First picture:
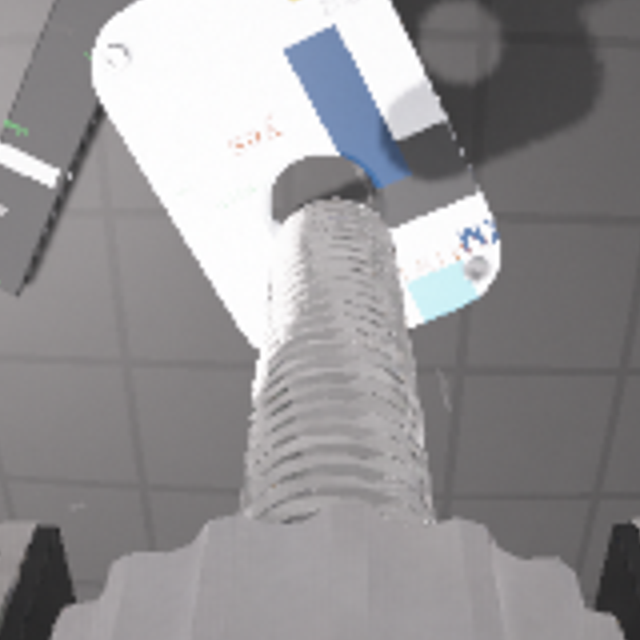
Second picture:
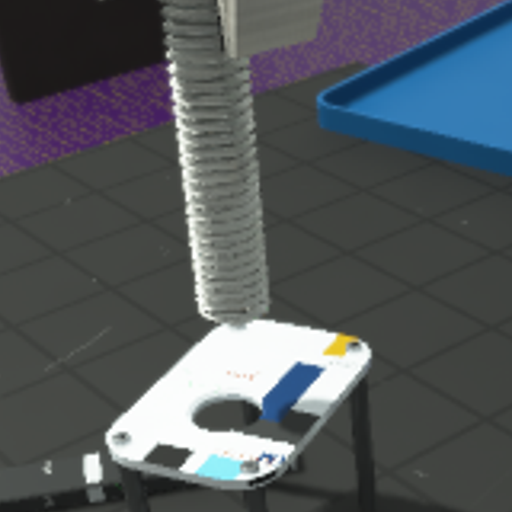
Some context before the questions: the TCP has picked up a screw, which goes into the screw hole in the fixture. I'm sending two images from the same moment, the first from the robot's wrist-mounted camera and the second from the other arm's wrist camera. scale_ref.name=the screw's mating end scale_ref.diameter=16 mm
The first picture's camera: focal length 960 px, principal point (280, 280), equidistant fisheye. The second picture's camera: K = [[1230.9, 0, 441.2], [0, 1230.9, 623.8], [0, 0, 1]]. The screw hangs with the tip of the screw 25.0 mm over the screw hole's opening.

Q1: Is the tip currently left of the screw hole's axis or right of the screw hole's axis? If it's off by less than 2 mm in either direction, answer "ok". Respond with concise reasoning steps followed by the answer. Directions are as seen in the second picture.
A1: Tip at (234, 308), screw hole at (226, 409)
Gap along the axis ≈ 25.0 mm
Pushed straight in, it lands at (250, 404)
Its miss has a component of 24.0 px right
Scale that way ≈ 4.28 px/mm
Offset = 24.0 / 4.28 = 5.6 mm
Final answer: Right

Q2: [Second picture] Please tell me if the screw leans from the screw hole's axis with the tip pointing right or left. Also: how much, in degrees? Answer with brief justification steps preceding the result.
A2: Tip at (234, 308)
50 mm back along its center line: (210, 75)
If it were straight, that would be at (197, 75)
The difference has a component of 12.9 px right
At about 5.18 px/mm, that's 12.9 / 5.18 = 2.5 mm
Its rear end leans asin(2.5 / 50) = 3° that way, so its tip points left
Final answer: Left, 3°

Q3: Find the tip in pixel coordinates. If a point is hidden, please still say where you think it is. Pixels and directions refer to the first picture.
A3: (334, 254)

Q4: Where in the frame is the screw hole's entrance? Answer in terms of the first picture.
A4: (323, 207)

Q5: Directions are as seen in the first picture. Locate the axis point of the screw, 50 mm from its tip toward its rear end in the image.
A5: (336, 519)

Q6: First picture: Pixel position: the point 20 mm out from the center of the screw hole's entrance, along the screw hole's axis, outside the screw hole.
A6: (317, 270)

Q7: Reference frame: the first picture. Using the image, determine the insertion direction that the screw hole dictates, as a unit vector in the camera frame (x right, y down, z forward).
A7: [0.08, -0.49, 0.87]

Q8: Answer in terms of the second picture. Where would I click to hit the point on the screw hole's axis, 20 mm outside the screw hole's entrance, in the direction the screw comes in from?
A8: (213, 333)

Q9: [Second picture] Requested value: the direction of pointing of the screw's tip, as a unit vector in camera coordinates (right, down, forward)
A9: [-0.02, 0.73, 0.68]

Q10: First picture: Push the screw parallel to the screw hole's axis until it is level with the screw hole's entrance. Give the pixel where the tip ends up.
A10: (339, 176)

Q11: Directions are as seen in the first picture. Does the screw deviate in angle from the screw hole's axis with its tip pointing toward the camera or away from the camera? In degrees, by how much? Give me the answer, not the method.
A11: Away, 2°

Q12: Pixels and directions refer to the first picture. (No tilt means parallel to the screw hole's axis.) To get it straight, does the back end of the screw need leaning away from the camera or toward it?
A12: Away from the camera
